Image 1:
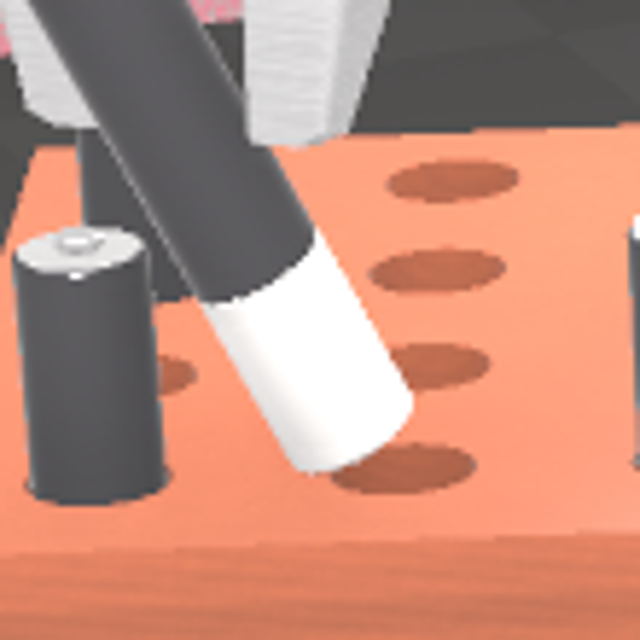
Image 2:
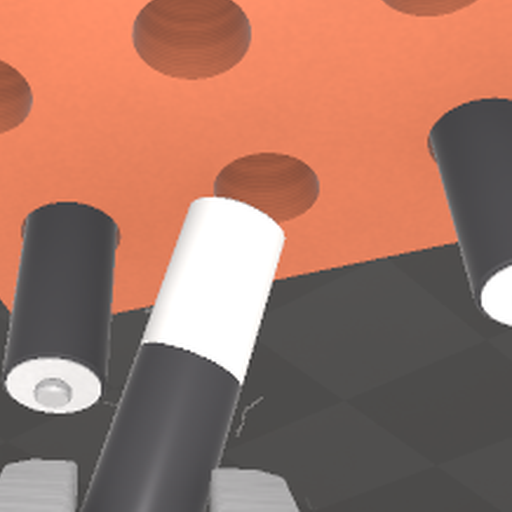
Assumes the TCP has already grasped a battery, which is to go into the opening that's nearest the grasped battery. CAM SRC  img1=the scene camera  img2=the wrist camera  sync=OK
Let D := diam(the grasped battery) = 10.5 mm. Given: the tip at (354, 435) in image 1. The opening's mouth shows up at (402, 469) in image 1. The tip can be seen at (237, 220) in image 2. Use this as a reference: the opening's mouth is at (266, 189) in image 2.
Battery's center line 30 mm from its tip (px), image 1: (168, 108)
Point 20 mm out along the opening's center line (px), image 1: (385, 216)
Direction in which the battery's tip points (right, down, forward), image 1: [0.45, 0.73, 0.51]
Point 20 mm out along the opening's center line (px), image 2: (281, 359)
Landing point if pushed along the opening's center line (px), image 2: (236, 198)
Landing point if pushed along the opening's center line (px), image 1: (356, 472)

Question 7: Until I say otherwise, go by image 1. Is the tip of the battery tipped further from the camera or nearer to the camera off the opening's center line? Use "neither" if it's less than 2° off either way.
Further

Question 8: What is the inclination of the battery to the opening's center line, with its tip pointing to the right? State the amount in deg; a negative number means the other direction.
+24

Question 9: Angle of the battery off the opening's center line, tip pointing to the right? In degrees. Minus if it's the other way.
+24
